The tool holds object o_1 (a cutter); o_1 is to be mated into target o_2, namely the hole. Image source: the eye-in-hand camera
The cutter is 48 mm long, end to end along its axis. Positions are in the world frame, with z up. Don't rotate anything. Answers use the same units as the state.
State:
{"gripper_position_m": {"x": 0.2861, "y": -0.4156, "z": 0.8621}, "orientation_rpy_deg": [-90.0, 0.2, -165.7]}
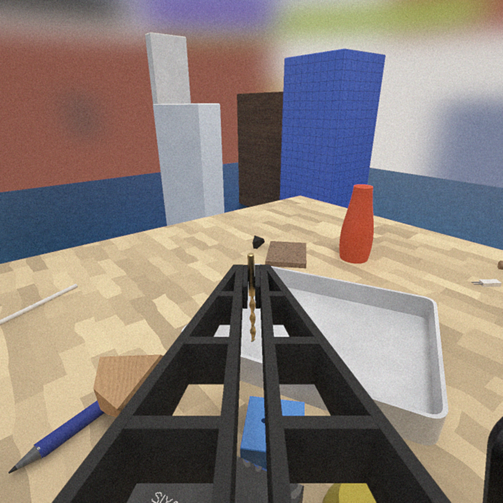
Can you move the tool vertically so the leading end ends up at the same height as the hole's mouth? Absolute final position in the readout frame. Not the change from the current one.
{"x": 0.2861, "y": -0.4156, "z": 0.8124}
